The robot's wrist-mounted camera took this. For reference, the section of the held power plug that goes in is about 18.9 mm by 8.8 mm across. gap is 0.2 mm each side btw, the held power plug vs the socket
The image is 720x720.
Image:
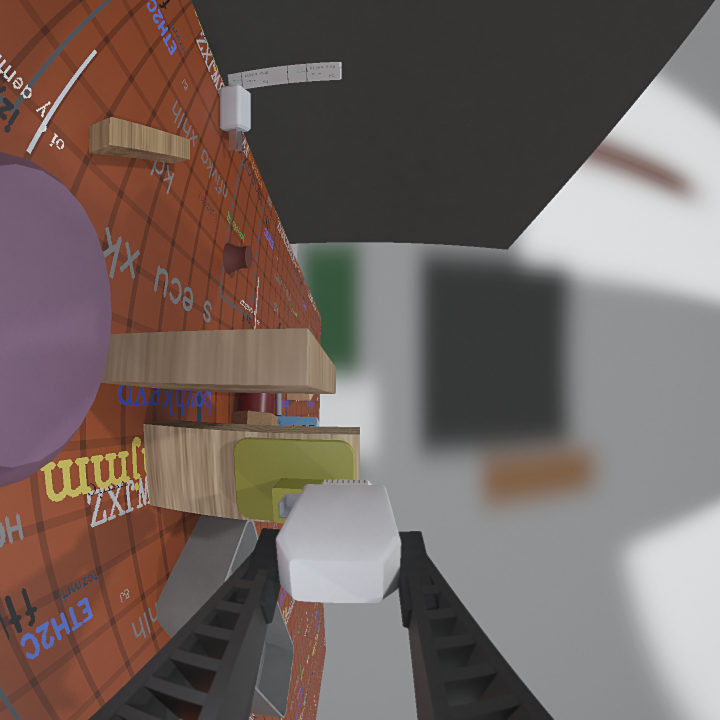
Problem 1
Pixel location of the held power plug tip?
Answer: (346, 492)
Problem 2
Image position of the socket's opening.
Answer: (304, 507)
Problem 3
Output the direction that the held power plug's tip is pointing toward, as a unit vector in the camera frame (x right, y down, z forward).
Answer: [-0.01, 0.07, 1.00]
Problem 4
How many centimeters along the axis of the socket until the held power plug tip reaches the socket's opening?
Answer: 2.08 cm
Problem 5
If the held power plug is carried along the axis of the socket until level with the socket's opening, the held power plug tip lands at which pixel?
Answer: (348, 475)
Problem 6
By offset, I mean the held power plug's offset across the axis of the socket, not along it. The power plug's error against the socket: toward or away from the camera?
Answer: Toward
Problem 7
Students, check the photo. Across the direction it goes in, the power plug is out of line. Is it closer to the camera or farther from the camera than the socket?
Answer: Closer
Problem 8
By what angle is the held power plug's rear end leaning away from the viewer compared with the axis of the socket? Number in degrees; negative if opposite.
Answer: 0.1
